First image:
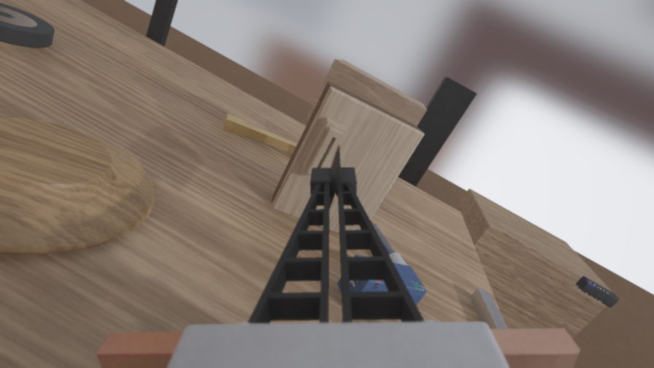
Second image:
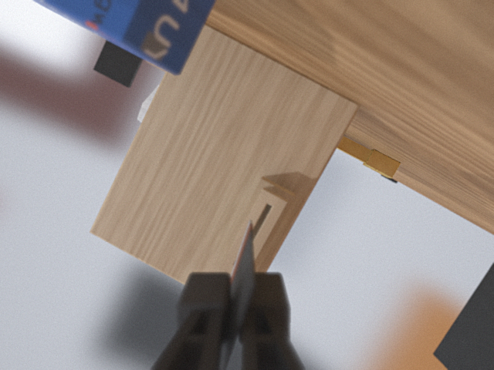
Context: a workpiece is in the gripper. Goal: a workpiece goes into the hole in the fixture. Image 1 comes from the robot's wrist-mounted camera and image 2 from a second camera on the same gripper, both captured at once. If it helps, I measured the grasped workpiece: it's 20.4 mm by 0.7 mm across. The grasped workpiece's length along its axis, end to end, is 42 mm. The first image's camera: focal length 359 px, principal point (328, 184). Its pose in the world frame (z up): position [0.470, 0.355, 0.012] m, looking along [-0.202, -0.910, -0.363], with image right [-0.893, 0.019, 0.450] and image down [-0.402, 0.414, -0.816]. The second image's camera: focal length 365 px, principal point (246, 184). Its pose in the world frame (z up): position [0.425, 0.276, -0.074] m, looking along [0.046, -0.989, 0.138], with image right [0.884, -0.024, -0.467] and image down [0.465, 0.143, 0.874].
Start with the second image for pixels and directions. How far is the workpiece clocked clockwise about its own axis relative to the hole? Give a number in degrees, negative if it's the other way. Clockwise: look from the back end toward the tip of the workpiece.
-9
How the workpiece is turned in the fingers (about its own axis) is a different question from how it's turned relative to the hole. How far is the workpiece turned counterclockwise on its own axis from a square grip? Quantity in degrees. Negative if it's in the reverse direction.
-18
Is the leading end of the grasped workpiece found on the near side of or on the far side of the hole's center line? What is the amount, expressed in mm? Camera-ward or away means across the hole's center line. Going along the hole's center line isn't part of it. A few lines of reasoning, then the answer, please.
The second image: tip at (238, 255), hole at (252, 235)
The first image: tip at (332, 160), hole at (325, 154)
Let g be the gap along the axis, d the offset away from the second image's camera, and s the offset to the right in the second image
s ≈ -1.9 mm
In the second image it looks 6.0 mm out along the axis: 0.25 g + 0.97 d + 0.03 s = 6.0
In the first image it looks 3.7 mm out along the axis: 0.38 g - 0.81 d - 0.44 s = 3.7
Solving: g = 13.5 mm, d = 2.8 mm
So: Far side, 2.8 mm
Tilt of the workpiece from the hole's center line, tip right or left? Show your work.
Tip at (238, 255)
30 mm back along its center line: (235, 308)
If it were straight, that would be at (220, 304)
The difference has a component of 15.6 px right
At about 5.44 px/mm, that's 15.6 / 5.44 = 2.9 mm
Its back end leans asin(2.9 / 30) = 6° that way, so its tip points left
So: Left
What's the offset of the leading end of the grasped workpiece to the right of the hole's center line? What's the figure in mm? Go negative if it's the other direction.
-1.9
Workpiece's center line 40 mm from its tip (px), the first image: (333, 196)
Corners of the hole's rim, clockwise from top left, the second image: (267, 203), (272, 206), (238, 267), (233, 264)
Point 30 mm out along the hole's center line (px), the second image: (242, 269)
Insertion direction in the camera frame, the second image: [0.09, -0.11, 0.99]
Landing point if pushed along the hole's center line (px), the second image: (243, 242)
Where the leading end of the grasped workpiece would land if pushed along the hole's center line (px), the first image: (330, 151)
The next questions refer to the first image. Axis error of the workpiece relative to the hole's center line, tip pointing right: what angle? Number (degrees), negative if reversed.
+5
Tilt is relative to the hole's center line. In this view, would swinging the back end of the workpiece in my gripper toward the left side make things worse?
Yes
